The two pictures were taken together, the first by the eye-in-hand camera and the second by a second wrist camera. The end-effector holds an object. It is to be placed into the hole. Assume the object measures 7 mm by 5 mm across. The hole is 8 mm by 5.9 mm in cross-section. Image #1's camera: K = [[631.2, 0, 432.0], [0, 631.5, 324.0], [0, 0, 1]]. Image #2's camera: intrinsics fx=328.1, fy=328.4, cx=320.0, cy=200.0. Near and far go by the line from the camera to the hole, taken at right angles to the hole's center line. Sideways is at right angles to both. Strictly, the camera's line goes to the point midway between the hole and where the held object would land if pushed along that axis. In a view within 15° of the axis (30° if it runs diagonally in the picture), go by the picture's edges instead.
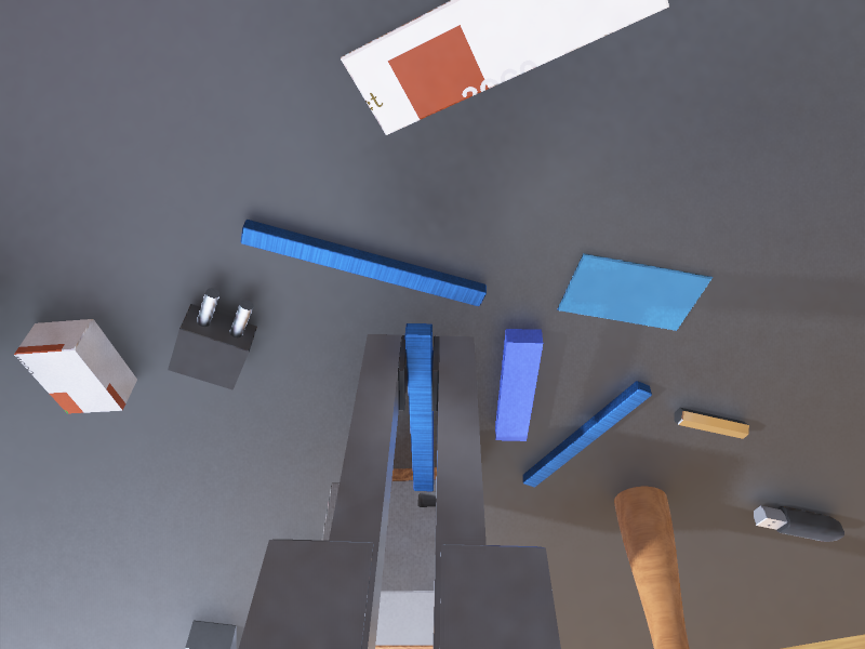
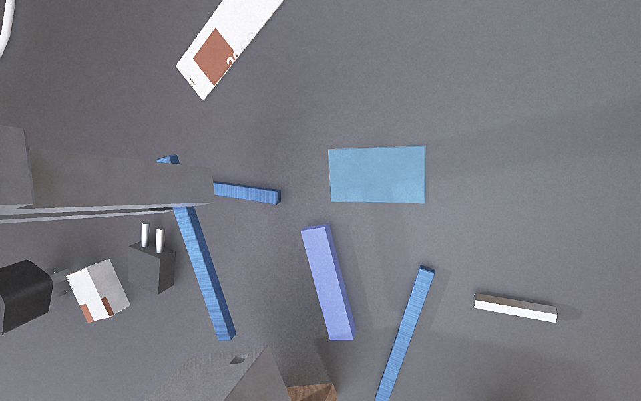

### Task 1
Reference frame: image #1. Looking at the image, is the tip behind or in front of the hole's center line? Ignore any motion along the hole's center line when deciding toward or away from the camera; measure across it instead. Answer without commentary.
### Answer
In front
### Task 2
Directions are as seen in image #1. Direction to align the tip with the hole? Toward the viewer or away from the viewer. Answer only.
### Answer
Away
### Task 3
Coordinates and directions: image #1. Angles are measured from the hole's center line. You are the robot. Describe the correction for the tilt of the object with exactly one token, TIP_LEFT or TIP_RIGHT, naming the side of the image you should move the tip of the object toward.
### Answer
TIP_RIGHT
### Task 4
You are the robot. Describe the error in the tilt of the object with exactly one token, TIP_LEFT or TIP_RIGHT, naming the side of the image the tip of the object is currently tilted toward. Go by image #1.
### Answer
TIP_LEFT
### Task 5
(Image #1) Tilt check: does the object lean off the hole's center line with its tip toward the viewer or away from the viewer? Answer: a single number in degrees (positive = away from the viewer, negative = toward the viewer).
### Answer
4
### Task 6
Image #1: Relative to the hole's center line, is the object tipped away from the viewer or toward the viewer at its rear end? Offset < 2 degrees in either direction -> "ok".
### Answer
Toward
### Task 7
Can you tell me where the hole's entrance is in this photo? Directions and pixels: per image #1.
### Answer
(428,499)
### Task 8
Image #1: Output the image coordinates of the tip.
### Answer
(423,485)
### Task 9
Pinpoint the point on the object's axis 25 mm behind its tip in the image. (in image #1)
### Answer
(422,447)
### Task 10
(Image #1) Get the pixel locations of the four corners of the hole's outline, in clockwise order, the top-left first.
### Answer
(418,492), (439,492), (439,506), (417,507)
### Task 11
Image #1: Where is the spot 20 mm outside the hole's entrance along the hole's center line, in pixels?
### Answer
(420,470)
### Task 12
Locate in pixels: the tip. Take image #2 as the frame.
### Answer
(227,337)
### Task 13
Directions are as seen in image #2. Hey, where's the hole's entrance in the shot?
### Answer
(238,359)
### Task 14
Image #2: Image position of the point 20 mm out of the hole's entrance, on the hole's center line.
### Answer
(221,319)
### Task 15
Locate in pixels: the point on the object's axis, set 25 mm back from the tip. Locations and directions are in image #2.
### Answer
(210,286)
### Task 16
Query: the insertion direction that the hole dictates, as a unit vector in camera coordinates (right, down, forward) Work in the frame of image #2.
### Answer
[0.36, 0.93, 0.09]
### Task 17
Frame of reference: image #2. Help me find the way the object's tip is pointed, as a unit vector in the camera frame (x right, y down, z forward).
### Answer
[0.25, 0.95, 0.17]
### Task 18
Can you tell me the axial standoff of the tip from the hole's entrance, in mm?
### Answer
11.6
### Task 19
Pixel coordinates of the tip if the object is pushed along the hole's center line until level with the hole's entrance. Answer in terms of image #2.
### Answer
(237,360)
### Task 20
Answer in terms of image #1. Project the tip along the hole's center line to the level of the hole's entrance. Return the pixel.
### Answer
(428,501)
